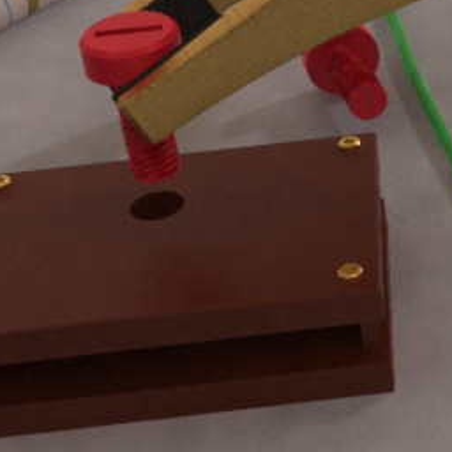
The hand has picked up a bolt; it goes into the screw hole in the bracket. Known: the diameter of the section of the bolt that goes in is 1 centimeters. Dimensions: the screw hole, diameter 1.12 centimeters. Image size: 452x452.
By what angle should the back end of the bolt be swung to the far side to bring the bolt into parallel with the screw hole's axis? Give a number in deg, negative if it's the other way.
0

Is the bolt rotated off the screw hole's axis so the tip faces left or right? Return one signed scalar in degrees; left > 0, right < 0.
0

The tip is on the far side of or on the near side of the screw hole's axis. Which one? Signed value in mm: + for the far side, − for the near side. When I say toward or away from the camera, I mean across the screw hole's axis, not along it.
-6.0

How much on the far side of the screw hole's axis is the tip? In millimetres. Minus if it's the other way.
-6.0

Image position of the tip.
(156, 170)

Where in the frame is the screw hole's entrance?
(156, 205)

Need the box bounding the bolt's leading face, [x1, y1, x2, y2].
[132, 158, 180, 183]

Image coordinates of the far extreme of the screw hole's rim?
(154, 192)

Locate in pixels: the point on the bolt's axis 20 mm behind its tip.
(138, 82)

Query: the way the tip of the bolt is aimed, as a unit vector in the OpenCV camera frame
[0.08, 0.87, 0.49]

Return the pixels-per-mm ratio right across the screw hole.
5.0

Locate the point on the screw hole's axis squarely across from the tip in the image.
(146, 157)

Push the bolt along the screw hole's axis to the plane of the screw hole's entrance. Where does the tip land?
(166, 219)

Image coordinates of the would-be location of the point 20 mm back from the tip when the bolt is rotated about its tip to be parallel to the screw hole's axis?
(138, 82)
